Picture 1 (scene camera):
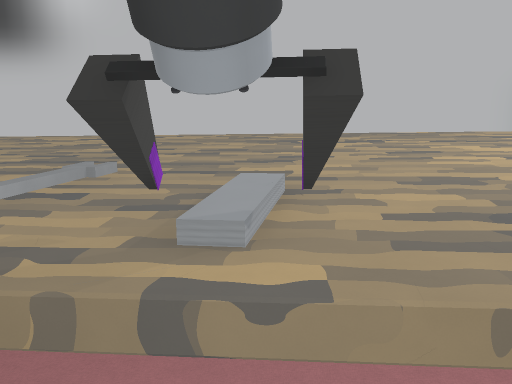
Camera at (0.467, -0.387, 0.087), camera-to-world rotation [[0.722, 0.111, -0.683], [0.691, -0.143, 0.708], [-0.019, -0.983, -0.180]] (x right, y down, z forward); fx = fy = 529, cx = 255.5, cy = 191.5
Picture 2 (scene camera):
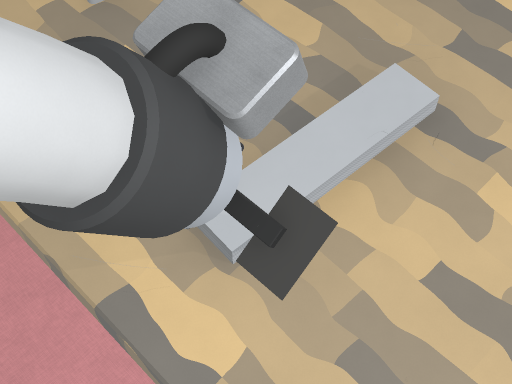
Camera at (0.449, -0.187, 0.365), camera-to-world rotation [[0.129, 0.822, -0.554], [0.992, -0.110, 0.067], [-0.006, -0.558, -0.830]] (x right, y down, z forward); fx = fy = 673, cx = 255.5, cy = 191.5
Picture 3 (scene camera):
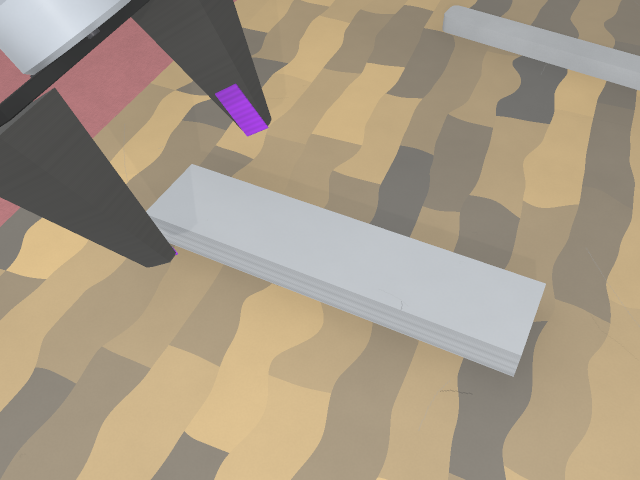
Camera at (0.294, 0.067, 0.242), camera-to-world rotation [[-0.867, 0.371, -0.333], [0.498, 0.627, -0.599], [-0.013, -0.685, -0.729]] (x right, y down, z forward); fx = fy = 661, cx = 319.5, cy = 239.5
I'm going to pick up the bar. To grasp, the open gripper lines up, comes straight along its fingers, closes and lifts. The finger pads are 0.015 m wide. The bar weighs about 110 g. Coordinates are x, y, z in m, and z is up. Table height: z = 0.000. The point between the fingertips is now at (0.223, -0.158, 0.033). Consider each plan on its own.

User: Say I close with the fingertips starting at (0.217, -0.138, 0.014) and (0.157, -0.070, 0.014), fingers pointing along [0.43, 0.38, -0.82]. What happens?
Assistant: A finger hits the bar on the way in.

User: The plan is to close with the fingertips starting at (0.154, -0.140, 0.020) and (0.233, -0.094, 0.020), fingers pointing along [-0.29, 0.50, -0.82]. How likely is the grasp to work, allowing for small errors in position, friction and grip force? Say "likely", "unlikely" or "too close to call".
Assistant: unlikely

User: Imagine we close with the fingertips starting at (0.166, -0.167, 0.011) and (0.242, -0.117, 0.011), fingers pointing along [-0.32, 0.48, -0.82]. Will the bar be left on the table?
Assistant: No

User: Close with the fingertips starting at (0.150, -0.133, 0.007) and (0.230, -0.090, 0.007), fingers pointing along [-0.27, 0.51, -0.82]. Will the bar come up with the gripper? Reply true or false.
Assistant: true

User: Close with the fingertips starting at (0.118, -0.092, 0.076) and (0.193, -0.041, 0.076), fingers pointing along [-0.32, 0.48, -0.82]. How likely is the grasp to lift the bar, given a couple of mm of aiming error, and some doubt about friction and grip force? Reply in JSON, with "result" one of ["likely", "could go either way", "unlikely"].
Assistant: {"result": "unlikely"}

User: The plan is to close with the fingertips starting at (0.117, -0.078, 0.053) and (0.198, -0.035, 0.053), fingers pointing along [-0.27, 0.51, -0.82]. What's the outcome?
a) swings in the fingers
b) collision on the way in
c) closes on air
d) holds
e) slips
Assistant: c

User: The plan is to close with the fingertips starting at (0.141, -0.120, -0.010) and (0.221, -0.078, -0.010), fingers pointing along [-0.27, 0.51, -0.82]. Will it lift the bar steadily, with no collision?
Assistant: No.

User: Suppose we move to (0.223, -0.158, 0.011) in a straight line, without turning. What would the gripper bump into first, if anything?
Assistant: Nothing
